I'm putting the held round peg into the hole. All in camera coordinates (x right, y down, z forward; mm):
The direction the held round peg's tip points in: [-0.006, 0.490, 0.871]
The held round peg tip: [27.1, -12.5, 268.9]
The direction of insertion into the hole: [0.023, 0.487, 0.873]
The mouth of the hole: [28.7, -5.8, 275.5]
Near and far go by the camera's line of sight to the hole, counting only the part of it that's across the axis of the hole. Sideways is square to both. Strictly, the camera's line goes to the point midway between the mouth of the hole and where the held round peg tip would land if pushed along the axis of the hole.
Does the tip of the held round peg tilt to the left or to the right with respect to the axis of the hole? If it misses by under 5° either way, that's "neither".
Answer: neither

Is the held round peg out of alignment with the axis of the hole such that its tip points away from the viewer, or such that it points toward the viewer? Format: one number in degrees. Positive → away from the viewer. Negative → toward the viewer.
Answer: 0

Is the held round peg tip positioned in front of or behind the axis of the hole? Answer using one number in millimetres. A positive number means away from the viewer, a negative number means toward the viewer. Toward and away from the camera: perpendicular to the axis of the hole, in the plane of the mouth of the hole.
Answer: 2.4

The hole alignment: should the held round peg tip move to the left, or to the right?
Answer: right
